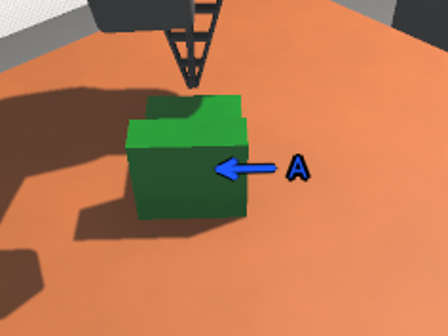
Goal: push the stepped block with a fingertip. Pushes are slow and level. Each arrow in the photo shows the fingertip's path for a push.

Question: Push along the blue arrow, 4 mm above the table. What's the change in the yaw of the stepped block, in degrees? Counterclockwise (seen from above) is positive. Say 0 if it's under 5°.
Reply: 0
